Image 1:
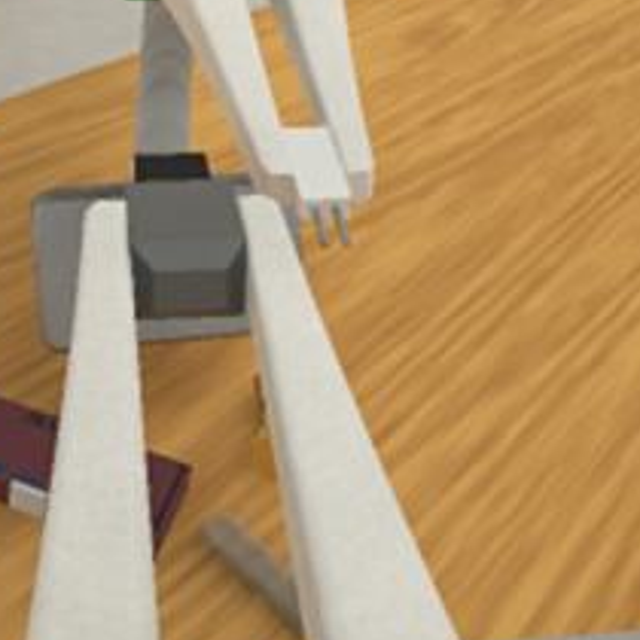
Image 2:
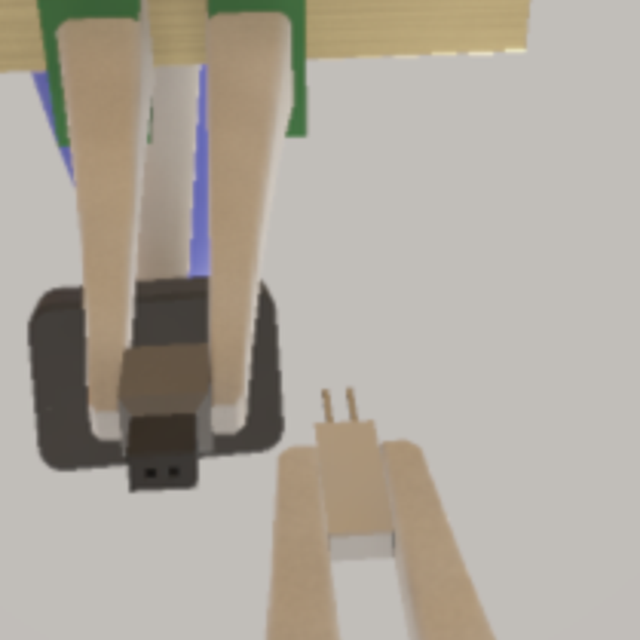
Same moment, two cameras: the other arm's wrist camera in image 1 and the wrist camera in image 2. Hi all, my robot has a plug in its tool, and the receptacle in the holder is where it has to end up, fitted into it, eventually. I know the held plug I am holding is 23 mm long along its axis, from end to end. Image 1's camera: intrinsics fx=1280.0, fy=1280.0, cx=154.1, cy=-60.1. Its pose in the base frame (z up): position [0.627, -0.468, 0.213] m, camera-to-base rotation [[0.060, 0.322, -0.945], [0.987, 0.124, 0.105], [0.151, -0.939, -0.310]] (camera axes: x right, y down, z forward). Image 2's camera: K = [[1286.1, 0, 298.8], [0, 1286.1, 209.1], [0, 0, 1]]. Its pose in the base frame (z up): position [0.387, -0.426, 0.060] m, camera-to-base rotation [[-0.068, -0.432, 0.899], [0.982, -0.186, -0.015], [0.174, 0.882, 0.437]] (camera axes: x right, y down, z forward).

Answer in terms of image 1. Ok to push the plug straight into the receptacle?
No. Swing the plug's back end 2° left and 7° farther from the camera, pivoting on its tip. Shift the plug 15.5 mm left and 16.1 mm closer to the camera. Then guide it straight in.
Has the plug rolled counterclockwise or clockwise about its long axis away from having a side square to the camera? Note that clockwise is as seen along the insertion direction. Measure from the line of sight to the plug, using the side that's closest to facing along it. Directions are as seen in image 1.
counterclockwise
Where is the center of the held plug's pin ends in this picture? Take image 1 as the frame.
(336, 244)
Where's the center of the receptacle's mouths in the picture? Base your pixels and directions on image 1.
(169, 173)
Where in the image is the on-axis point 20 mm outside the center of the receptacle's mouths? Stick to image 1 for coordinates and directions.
(156, 101)
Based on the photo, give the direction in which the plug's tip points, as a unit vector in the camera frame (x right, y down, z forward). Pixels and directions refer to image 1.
[0.06, 0.39, -0.92]
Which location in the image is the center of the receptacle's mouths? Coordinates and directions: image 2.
(161, 473)
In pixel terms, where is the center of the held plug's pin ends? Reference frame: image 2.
(337, 390)
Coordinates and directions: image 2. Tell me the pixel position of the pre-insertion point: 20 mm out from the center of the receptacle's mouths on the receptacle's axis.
(153, 591)
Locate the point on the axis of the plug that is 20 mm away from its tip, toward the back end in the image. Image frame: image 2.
(357, 523)
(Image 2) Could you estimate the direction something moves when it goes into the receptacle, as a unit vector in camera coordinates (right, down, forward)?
[-0.06, -0.38, 0.92]
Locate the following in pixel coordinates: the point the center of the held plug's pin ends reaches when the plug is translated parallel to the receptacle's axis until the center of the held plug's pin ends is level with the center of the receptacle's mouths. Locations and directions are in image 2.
(334, 376)
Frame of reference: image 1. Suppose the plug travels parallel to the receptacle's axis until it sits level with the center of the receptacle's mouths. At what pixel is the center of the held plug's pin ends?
(342, 257)
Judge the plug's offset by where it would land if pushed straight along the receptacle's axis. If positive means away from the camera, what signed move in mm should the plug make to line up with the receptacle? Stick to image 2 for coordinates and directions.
+11.2 mm
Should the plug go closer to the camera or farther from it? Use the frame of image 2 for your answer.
Farther
